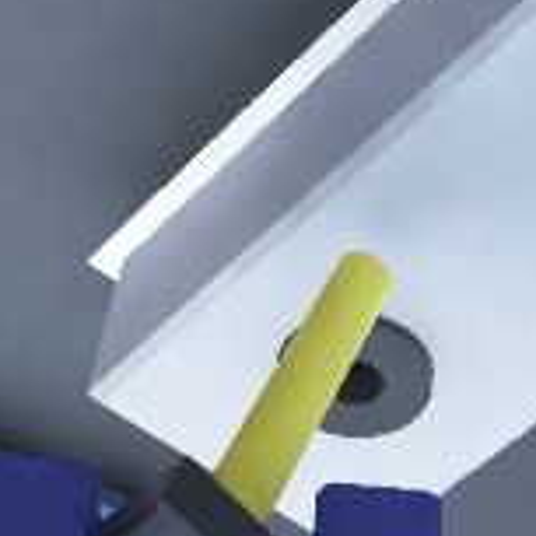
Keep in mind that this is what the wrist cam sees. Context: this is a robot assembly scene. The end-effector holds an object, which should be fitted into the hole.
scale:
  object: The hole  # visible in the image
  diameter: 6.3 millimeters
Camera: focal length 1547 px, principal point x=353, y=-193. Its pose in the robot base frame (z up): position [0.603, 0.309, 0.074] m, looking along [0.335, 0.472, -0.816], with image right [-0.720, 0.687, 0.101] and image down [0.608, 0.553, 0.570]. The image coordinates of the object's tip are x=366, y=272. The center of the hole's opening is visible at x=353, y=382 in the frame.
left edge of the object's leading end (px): x=343, y=265
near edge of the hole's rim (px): x=355, y=360
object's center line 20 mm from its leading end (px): x=279, y=426
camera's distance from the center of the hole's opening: 16.8 cm
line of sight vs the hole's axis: 48 degrees
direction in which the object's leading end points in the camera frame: [0.37, -0.38, 0.85]
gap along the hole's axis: 4.3 mm
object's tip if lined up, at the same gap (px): x=351, y=416
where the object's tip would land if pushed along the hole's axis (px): x=368, y=240

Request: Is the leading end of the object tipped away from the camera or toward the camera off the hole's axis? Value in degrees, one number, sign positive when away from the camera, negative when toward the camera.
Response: 2

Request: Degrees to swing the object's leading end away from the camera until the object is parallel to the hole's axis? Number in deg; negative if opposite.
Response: -2

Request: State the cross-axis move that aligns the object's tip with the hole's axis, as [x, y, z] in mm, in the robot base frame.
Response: [14.3, 12.6, 2.3]

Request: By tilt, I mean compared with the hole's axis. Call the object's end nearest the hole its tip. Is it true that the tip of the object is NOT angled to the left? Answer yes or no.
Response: yes

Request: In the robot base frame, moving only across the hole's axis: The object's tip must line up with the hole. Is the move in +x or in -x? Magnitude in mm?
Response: 14.3 mm +x

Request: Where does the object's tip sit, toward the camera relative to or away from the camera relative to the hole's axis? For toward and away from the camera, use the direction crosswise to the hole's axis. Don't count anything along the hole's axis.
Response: toward

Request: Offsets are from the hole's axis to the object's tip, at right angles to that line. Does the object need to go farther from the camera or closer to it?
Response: Farther from the camera, by 19.2 mm.

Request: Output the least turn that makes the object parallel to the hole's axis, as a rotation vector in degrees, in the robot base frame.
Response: [-15, -11, -2]
